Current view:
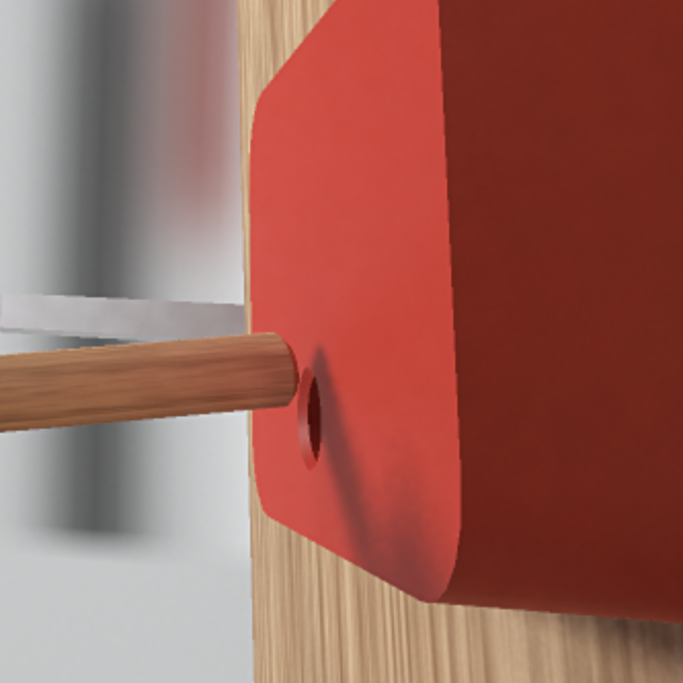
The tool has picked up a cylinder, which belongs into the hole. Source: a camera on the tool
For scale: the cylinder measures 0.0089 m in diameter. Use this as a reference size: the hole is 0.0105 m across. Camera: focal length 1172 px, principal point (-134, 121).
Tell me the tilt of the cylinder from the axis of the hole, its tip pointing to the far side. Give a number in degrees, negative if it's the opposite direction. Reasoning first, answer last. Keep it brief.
If it were straight, the cylinder would be seen about 78° from end-on
It's seen about 66° from end-on
Its rear end leans 78 - 66 = 12° to the near side, so its tip points to the far side
So: +12
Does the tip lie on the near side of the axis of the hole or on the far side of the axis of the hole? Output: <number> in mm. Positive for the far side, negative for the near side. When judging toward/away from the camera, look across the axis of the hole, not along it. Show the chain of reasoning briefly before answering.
Tip at (286, 368), hole at (308, 418)
Gap along the axis ≈ 3.6 mm
Pushed straight in, it lands at (316, 370)
Its miss has a component of 8.8 px to the near side
Scale that way ≈ 1.92 px/mm
Offset = 8.8 / 1.92 = 4.6 mm
So: -4.6
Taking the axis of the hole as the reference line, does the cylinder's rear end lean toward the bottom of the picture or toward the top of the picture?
Down
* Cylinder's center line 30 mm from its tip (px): (44, 389)
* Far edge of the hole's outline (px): (299, 416)
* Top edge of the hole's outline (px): (307, 374)
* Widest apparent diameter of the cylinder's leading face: 57 px
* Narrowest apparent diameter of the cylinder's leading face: 24 px
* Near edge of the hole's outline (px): (319, 419)
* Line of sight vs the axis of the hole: 78°
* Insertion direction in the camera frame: [0.99, 0.03, -0.14]
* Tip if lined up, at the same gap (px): (279, 416)
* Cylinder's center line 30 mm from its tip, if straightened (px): (36, 354)
